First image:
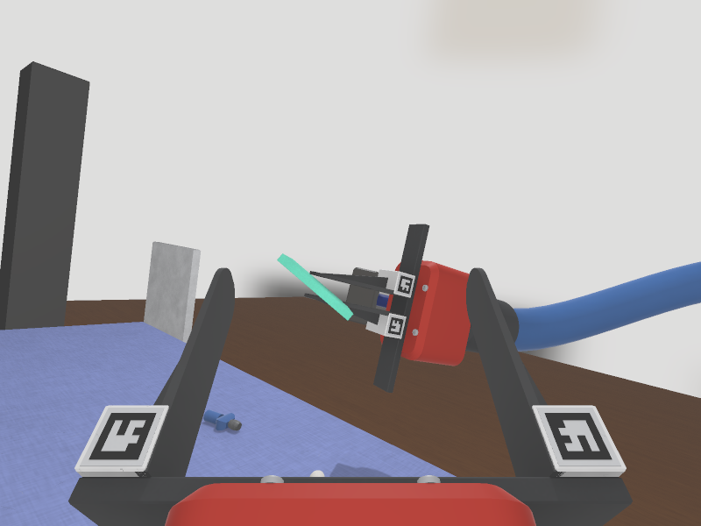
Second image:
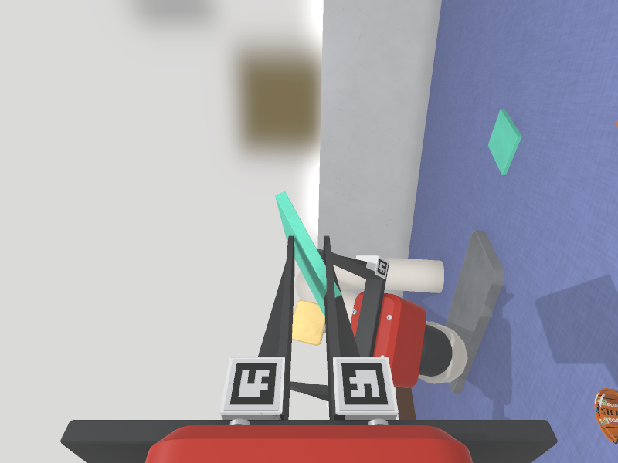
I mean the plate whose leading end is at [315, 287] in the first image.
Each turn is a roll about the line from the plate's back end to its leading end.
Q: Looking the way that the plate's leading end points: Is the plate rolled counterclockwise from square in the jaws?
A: yes

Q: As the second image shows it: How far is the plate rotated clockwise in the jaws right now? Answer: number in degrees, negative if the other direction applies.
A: -27.2

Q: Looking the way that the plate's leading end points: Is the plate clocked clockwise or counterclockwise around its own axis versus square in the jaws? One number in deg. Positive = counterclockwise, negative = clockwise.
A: 27.2

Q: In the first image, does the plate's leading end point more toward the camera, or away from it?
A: toward
